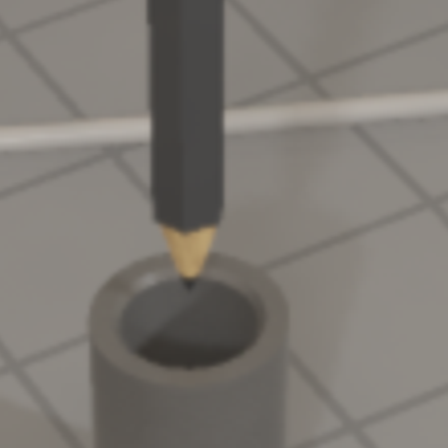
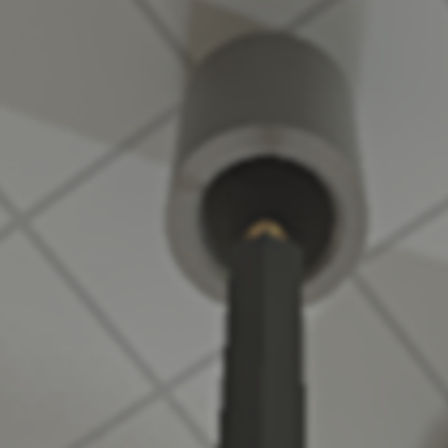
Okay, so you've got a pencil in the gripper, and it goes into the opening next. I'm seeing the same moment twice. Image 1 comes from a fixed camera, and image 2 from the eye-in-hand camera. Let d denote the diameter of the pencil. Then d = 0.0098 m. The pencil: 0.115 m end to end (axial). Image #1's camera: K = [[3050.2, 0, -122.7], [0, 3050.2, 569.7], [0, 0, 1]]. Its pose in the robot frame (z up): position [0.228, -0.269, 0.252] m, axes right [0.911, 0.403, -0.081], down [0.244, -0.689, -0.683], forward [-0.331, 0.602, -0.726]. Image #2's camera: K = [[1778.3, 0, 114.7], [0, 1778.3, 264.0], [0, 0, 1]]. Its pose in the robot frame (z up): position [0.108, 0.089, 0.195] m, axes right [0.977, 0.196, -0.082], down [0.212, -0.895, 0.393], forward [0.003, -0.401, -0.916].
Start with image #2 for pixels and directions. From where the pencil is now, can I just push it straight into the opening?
Yes. It's lined up and straight, so push it straight in.
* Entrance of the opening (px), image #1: x=188, y=316
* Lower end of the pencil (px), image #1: x=189, y=288
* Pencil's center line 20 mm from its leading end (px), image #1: x=188, y=167
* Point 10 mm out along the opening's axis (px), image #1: x=188, y=258
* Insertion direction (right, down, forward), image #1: [0.08, 0.68, 0.73]
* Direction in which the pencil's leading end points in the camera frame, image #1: [0.08, 0.68, 0.73]
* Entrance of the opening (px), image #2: x=266, y=222
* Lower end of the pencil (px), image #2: x=265, y=224
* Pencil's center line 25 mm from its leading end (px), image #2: x=264, y=309
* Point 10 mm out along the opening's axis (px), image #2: x=265, y=252
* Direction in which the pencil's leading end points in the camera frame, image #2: [0.08, -0.40, 0.91]
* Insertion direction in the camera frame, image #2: [0.08, -0.39, 0.92]
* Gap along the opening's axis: 3.9 mm
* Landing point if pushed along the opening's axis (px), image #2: x=266, y=213
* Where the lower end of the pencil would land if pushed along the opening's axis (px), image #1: x=189, y=310
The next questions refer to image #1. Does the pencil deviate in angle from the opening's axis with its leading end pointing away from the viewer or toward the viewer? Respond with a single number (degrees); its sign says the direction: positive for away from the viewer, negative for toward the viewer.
0
